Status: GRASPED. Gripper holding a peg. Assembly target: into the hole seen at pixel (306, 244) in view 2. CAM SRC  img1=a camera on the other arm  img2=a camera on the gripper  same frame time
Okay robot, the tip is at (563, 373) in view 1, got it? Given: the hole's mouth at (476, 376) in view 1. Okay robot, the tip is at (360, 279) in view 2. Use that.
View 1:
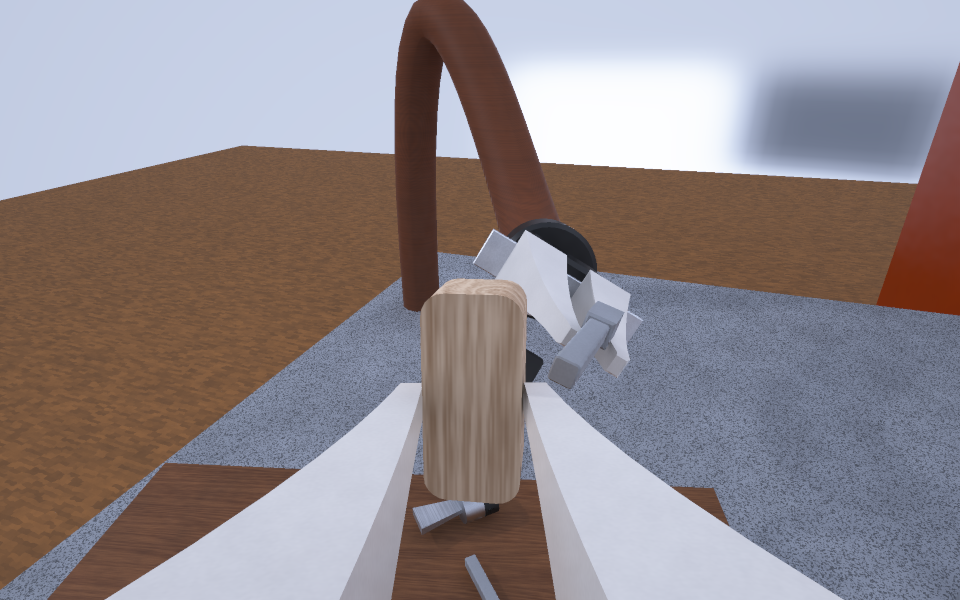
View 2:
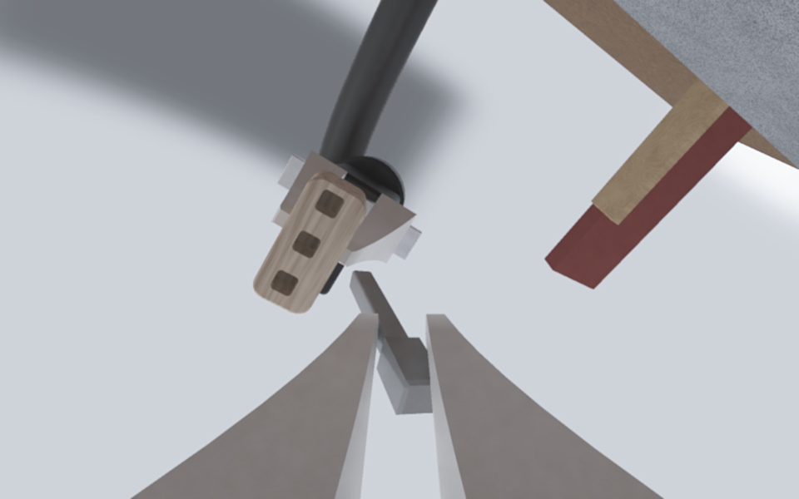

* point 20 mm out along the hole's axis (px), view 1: (485, 354)
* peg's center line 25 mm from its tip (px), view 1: (582, 348)
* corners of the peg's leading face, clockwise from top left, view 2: (353, 270), (370, 272), (366, 287), (350, 286)
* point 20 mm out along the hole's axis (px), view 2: (299, 260)
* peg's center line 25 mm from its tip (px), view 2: (377, 312)
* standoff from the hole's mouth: 2.0 mm
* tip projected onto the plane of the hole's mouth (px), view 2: (360, 277)
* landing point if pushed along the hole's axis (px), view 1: (563, 375)
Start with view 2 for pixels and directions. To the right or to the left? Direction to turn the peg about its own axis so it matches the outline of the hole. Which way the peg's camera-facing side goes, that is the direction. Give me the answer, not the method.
right
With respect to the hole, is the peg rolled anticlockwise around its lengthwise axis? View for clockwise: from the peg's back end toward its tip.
yes
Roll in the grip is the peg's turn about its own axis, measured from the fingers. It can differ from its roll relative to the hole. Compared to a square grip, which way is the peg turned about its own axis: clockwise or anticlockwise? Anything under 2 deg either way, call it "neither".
clockwise
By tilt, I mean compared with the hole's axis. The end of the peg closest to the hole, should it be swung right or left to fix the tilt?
It should be swung right.
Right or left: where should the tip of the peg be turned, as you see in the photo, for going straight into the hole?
right
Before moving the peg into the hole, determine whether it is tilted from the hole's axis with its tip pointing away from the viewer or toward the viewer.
toward
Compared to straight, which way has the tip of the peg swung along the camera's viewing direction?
Toward the camera
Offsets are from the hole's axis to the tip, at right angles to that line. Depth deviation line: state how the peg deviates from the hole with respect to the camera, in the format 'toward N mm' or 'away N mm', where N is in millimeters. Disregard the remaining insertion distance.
away 9.2 mm
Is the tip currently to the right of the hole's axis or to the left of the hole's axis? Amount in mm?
22.9 mm right
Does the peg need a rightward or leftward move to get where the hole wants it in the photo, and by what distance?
Leftward, 22.9 mm
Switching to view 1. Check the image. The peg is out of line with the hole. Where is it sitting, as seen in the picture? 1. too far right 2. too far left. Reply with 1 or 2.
1
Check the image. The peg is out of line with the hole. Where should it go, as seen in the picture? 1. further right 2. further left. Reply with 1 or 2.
2
